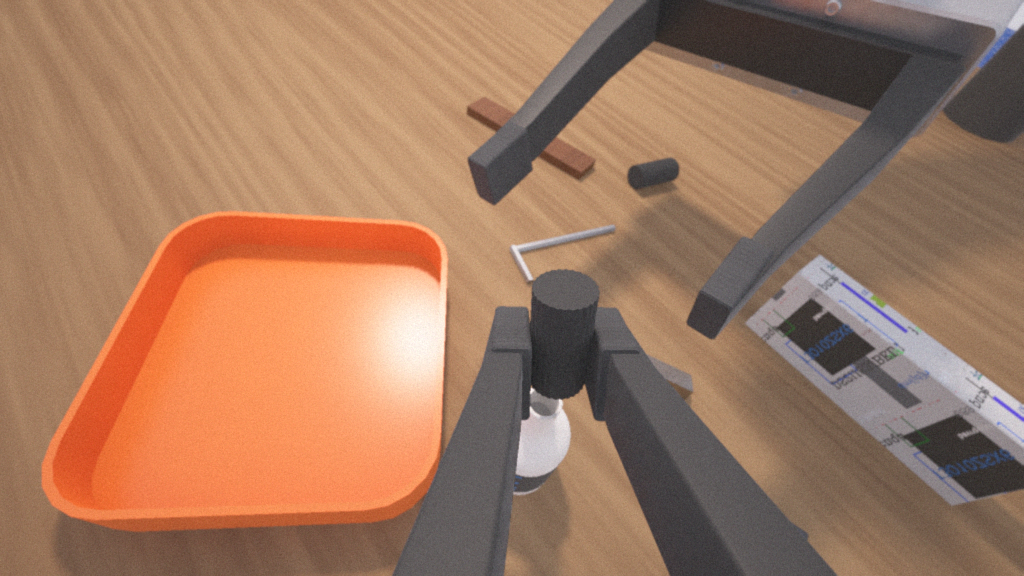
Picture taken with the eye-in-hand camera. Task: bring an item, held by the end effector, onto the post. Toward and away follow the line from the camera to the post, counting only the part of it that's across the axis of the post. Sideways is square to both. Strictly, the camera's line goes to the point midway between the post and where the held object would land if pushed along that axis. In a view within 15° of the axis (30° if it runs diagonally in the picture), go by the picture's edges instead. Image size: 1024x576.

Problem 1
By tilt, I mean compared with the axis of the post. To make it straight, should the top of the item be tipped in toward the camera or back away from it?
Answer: It should be tipped 11 degrees in toward the camera.

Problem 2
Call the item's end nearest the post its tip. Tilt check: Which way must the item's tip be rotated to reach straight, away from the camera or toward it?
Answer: The tip must be rotated 11° away from the camera.

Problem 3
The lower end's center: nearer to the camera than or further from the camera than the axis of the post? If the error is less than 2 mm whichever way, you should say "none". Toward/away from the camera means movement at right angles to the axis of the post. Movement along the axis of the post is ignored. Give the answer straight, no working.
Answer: none

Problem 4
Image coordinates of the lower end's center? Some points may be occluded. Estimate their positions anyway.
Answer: (556,376)

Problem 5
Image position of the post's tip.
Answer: (544,401)

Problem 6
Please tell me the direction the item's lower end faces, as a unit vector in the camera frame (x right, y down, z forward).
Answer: [-0.01, 0.79, 0.61]

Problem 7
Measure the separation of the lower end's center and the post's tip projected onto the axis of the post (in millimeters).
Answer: 17

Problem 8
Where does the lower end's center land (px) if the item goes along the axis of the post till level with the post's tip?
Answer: (544,401)

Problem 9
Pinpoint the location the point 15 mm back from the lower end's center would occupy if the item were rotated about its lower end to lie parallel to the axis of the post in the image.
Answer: (569,349)
